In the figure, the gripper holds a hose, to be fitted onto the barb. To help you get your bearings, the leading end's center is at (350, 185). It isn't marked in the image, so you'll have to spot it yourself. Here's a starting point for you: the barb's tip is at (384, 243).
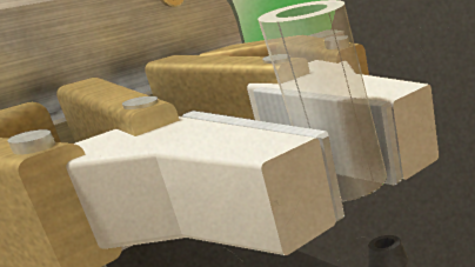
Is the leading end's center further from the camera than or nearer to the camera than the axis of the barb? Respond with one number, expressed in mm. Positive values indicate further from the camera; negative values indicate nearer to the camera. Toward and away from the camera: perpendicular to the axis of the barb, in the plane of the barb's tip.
3

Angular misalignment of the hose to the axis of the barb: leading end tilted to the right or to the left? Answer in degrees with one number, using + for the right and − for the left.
3

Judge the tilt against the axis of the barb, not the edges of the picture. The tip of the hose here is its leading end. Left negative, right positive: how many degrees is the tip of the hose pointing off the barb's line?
3°

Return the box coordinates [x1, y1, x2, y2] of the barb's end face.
[368, 235, 400, 251]

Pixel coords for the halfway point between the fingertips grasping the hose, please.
(365, 160)

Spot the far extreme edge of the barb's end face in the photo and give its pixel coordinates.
(382, 235)

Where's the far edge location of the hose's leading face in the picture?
(348, 170)

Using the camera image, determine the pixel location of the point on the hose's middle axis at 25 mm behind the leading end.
(302, 13)

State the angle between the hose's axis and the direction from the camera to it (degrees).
66°

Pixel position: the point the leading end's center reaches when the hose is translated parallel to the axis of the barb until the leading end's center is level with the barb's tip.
(362, 236)
